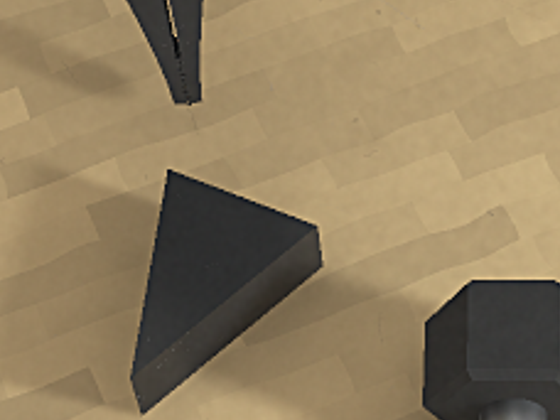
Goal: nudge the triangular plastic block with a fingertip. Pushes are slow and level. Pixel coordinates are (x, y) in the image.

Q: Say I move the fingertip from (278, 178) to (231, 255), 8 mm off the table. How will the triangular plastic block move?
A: It slides along with almost no turn.
